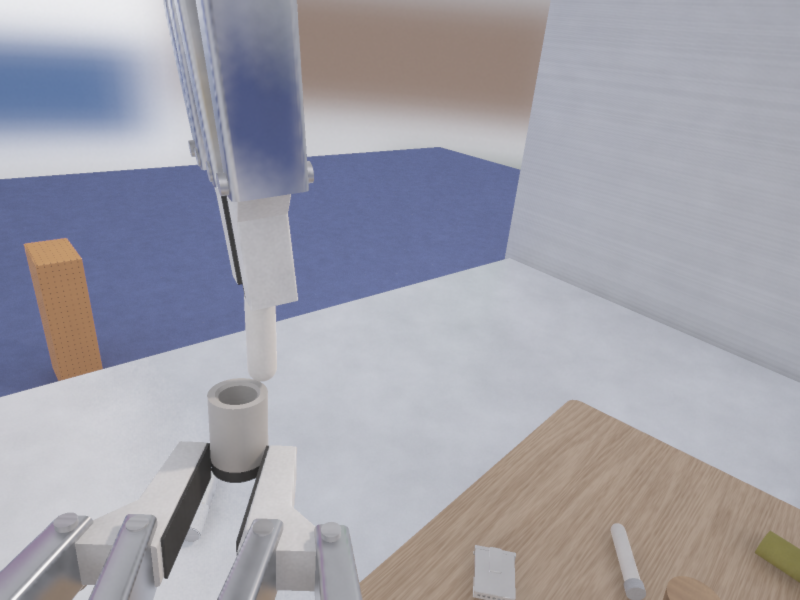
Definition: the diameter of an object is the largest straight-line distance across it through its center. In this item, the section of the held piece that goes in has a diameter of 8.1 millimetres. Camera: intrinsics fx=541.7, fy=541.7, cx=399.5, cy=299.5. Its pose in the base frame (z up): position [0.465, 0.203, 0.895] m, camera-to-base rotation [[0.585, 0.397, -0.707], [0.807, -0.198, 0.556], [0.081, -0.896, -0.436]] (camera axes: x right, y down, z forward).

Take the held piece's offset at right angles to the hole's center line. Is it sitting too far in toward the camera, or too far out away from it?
Too far out away from it
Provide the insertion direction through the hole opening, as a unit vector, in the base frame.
[0.06, -0.04, -1.00]
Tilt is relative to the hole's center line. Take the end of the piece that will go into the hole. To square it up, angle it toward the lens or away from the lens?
Away from the lens
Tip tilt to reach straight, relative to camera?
6° away from the camera.
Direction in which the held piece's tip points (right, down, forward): [-0.04, 0.96, 0.28]
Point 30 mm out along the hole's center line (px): (234, 290)
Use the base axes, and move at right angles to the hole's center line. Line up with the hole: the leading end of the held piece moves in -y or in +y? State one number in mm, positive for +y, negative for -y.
-7.4
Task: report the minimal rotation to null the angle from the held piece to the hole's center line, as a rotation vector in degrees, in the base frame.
[1, 6, 0]
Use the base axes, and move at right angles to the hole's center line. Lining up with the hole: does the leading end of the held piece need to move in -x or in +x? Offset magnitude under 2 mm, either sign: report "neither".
neither
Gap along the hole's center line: 1.5 mm
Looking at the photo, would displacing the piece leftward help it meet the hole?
Yes
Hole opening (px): (237, 392)
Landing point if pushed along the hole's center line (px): (262, 384)
